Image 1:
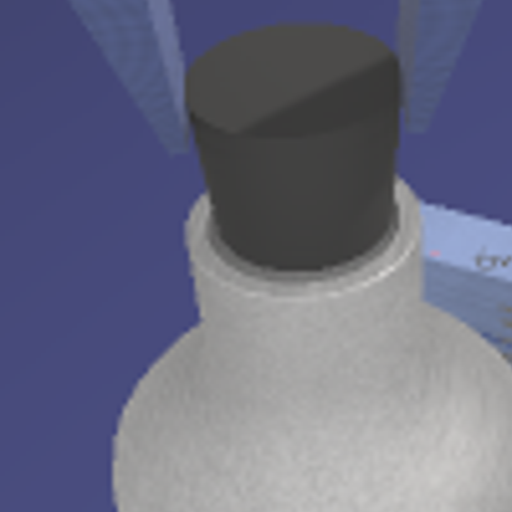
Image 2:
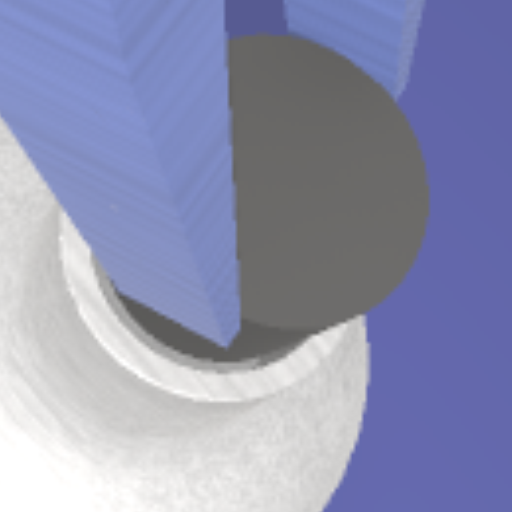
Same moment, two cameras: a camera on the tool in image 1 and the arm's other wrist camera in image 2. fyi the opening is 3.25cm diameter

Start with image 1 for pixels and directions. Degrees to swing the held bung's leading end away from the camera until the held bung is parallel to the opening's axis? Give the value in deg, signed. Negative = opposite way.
0
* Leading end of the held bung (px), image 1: (304, 213)
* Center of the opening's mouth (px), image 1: (303, 218)
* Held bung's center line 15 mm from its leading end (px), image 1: (297, 139)
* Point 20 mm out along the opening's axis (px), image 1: (293, 118)
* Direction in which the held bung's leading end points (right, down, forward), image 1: [0.04, 0.76, 0.65]
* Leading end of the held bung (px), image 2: (218, 246)
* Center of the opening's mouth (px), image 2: (217, 247)
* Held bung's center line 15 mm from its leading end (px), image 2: (255, 211)
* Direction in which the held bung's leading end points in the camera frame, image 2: [-0.36, 0.19, 0.91]
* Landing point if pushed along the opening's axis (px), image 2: (216, 249)
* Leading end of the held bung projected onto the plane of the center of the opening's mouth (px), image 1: (305, 218)
